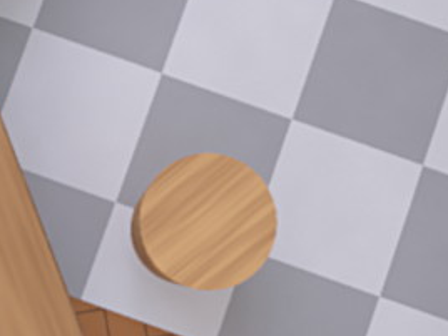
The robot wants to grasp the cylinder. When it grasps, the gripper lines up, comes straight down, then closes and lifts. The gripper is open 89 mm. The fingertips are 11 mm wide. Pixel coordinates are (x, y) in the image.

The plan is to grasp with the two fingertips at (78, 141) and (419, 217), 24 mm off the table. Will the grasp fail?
Yes
